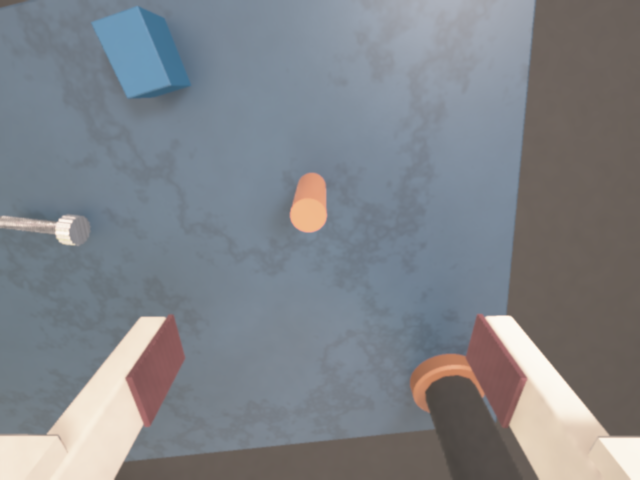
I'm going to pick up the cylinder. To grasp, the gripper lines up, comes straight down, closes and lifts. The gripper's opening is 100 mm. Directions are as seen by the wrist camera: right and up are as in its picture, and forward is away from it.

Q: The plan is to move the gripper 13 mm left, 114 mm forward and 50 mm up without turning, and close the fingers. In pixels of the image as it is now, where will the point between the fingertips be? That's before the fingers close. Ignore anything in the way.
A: [304, 216]

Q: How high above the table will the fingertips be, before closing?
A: 78 mm

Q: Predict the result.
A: The fingers miss it, and close on air.
